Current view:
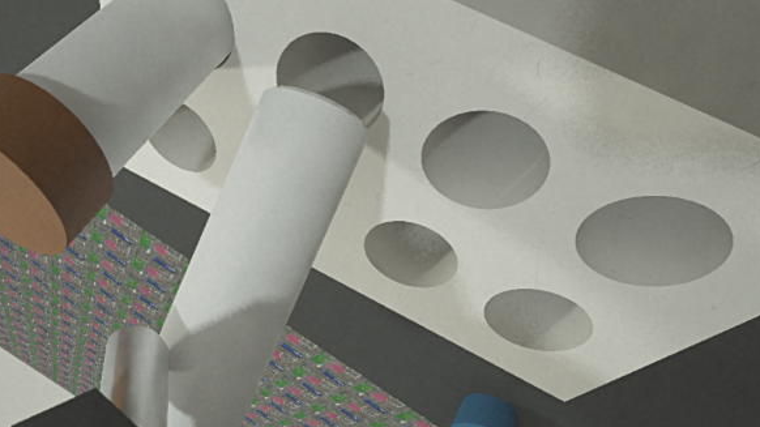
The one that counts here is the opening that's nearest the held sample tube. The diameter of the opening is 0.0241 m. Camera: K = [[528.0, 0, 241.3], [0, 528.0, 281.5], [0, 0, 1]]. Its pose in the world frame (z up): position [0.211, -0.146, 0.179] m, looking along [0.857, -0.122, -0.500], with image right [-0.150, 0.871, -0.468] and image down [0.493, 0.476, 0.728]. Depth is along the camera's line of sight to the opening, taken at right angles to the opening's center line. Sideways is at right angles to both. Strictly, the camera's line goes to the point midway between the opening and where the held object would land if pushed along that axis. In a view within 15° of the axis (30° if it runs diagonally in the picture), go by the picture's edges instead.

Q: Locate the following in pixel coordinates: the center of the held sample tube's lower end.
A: (317, 112)

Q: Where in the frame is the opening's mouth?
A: (327, 88)

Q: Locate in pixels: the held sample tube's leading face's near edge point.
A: (333, 101)

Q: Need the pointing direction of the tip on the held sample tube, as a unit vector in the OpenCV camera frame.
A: [0.40, -0.92, -0.06]

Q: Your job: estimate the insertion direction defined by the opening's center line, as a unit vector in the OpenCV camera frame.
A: [0.47, -0.73, 0.50]

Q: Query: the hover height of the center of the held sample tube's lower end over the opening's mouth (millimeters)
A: 8.6

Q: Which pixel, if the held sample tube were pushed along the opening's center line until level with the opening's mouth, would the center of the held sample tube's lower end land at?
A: (333, 88)

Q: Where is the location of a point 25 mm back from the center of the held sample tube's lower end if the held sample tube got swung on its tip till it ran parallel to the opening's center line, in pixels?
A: (260, 193)

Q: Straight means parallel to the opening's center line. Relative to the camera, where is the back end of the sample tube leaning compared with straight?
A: Away from the camera

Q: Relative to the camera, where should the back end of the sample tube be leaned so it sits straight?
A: Toward the camera

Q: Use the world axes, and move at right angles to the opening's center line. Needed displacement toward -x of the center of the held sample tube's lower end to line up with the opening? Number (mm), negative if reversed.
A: -0.7

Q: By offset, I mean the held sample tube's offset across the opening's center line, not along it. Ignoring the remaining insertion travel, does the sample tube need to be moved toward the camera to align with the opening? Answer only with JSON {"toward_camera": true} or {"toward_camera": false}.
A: {"toward_camera": false}

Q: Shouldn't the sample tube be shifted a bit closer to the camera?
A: No

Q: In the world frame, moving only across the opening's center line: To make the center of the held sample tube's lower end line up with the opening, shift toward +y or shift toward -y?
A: -y

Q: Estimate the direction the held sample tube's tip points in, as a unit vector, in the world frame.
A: [-0.56, -0.08, -0.82]

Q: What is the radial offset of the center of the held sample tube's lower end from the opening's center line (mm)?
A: 1.3
